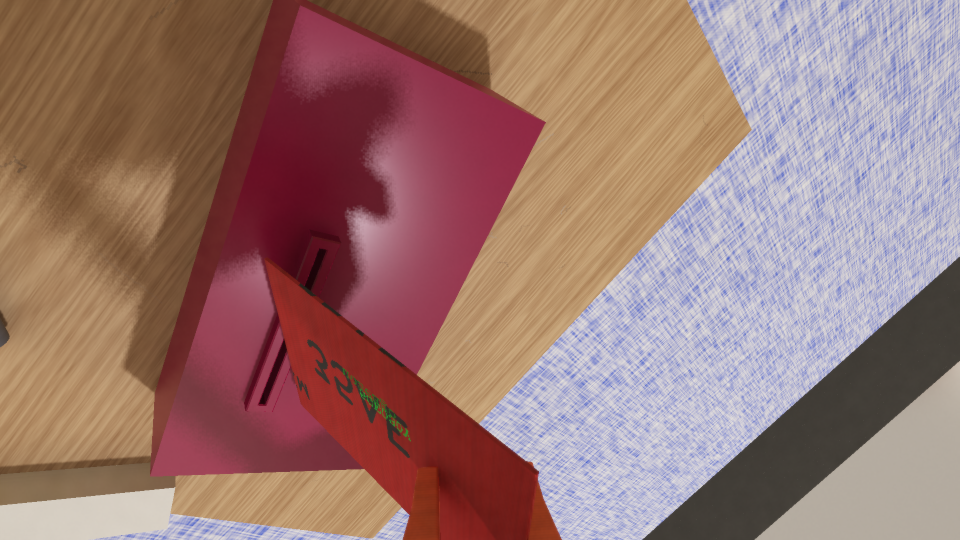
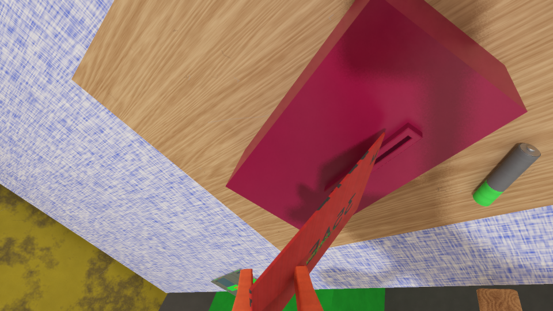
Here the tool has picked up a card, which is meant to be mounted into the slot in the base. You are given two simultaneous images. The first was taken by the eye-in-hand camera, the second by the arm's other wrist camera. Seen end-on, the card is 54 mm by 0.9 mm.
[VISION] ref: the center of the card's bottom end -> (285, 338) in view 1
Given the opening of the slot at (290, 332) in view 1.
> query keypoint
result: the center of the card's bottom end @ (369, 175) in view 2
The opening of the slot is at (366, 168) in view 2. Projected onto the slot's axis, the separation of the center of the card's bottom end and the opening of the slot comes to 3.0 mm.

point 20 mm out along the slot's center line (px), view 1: (302, 379)
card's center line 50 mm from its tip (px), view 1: (401, 445)
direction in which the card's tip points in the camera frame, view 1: [-0.73, -0.41, 0.55]
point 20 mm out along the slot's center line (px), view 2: (362, 200)
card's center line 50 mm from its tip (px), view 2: (312, 246)
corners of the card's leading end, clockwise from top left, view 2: (382, 134), (384, 135), (358, 207), (356, 206)
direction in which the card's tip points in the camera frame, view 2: [0.62, -0.53, 0.58]
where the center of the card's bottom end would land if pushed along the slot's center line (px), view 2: (369, 170)
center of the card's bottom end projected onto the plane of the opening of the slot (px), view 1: (284, 331)
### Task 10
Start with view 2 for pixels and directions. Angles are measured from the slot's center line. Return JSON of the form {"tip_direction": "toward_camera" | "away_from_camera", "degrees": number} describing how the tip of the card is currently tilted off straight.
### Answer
{"tip_direction": "away_from_camera", "degrees": 5}
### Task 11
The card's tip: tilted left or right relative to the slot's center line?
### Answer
right
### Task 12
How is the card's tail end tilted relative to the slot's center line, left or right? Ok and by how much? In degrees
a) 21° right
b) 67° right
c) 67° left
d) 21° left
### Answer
d
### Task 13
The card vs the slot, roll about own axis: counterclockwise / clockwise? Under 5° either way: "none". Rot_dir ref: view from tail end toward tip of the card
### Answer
counterclockwise
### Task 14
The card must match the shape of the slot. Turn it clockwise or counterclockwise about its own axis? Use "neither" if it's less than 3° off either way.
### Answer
clockwise
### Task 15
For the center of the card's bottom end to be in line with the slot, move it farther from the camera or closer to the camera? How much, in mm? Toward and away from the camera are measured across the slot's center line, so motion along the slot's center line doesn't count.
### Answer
closer, 1.1 mm
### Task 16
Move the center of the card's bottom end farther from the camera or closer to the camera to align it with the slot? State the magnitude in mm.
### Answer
closer, 1.1 mm
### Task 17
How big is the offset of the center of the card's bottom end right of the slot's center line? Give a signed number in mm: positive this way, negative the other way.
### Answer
1.6
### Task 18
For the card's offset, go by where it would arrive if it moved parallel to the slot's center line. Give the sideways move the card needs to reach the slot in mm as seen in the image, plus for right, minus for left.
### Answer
-1.6 mm
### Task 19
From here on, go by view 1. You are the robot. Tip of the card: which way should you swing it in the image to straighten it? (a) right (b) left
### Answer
a
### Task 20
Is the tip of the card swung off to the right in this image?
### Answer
No.
